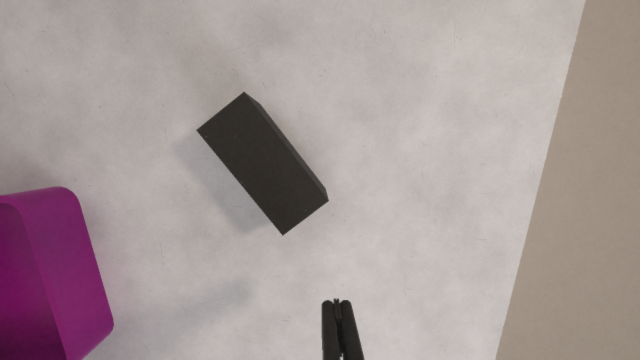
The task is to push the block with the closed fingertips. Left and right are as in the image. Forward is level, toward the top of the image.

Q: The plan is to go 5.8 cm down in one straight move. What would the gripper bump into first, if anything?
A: Nothing
